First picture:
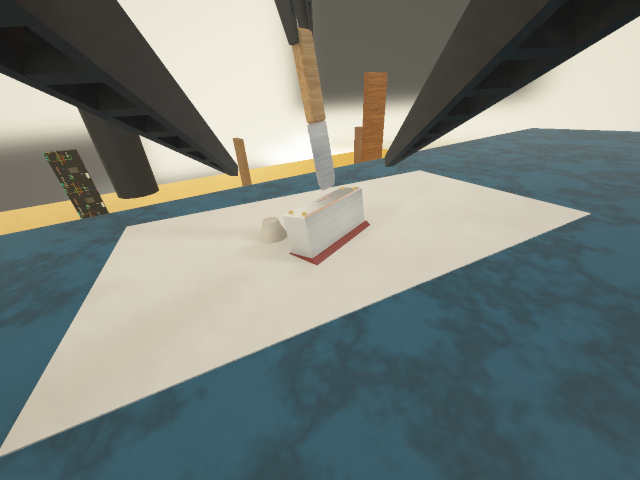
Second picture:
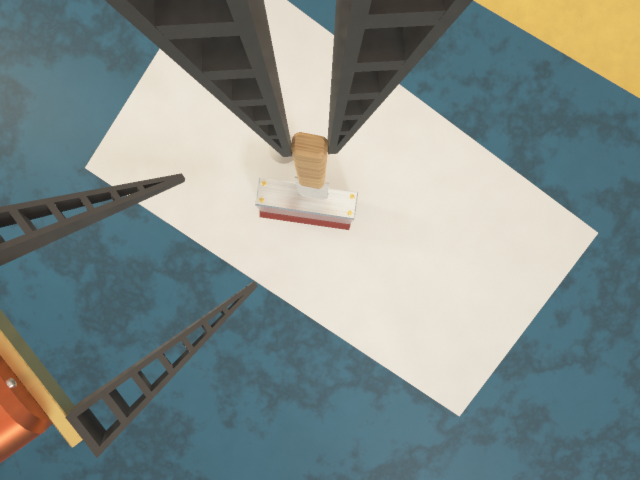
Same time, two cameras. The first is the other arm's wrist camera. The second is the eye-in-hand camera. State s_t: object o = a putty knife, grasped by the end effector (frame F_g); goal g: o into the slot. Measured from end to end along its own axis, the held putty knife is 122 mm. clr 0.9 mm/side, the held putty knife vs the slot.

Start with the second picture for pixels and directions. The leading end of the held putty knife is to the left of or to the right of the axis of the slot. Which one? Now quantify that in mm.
0.7 mm left

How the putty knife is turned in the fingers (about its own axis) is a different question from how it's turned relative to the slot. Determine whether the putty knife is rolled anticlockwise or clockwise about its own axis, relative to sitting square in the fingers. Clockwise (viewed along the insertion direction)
clockwise

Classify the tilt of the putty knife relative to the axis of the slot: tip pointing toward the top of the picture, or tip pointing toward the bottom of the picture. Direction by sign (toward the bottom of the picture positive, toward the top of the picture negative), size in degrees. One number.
1

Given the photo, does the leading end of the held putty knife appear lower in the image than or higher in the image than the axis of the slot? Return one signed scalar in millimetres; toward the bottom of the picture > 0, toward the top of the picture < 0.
5.6

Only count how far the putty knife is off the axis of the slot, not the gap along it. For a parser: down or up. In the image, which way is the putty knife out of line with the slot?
down
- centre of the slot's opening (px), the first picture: (325, 197)
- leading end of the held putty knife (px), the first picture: (328, 188)
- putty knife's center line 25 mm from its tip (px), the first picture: (323, 161)
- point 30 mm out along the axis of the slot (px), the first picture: (320, 167)
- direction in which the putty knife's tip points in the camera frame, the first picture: [0.19, 0.89, 0.42]
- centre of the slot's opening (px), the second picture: (313, 193)
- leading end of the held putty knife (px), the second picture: (312, 197)
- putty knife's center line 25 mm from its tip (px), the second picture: (312, 191)
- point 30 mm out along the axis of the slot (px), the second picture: (314, 186)
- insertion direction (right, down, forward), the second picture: [-0.04, 0.05, 1.00]
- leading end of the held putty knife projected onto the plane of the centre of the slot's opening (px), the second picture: (312, 199)
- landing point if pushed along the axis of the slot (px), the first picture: (329, 198)

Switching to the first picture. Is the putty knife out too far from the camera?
No

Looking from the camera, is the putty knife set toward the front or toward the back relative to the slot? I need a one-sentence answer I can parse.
It is set toward the front.
